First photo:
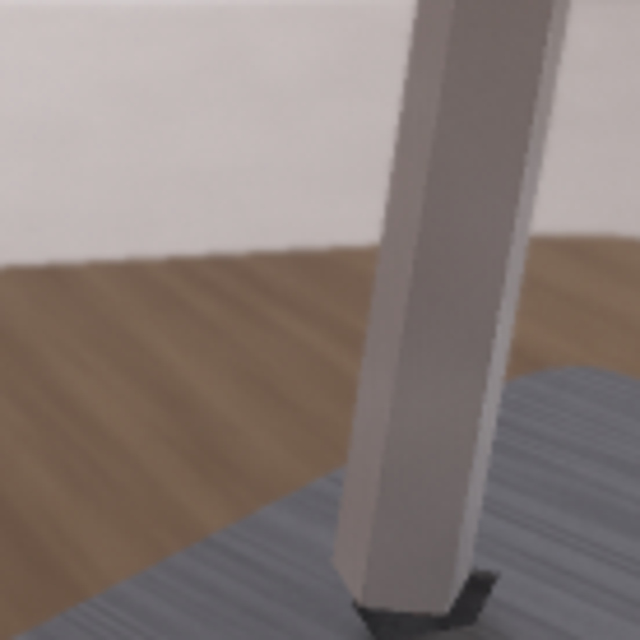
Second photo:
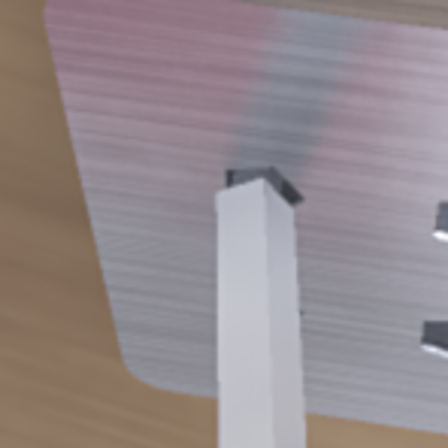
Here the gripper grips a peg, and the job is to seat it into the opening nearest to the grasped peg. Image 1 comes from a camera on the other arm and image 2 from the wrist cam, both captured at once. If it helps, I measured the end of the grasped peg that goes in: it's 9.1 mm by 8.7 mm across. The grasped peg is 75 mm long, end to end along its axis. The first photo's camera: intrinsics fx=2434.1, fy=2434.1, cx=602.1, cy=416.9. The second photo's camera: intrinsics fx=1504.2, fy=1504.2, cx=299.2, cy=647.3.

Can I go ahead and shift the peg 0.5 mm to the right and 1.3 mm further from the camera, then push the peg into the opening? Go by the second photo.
No. That move goes the wrong way. Tilt the peg's rear end 9° to the left and 18° further from the camera, pivoting on its tip. Move the peg 0.5 mm to the right and 1.3 mm nearer to the camera. Then guide it straight in.
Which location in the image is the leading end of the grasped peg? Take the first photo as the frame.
(400, 584)
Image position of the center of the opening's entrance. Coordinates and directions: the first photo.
(425, 600)
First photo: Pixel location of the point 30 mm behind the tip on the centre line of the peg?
(470, 158)
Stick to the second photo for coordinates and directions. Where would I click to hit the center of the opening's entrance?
(260, 193)
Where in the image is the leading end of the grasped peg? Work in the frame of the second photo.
(251, 209)
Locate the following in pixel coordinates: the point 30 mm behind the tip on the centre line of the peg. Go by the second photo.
(257, 394)
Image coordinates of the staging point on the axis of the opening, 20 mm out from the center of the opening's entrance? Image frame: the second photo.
(226, 342)
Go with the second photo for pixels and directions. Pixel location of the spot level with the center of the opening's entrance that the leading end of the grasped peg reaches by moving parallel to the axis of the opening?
(254, 198)
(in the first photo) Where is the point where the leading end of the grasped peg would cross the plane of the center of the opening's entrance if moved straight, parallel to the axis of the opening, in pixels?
(405, 604)
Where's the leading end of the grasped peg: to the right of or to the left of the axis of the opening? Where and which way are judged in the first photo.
Left
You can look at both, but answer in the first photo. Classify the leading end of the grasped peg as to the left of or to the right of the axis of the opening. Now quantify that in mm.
Left, 1.4 mm
